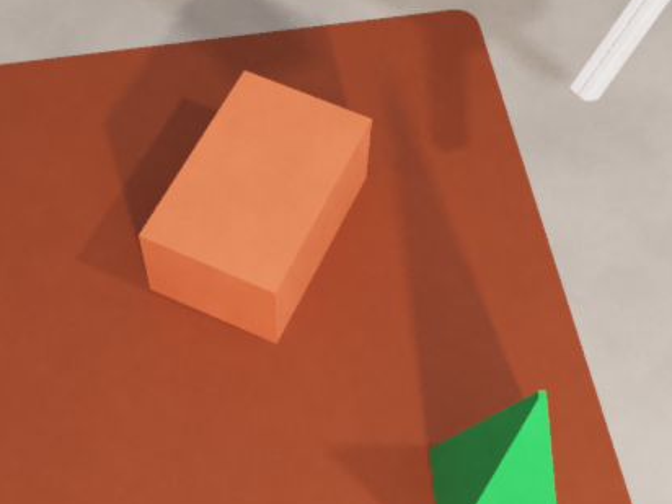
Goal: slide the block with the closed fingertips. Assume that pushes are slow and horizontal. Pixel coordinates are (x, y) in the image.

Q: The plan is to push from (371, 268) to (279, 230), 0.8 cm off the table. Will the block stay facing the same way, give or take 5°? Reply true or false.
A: true
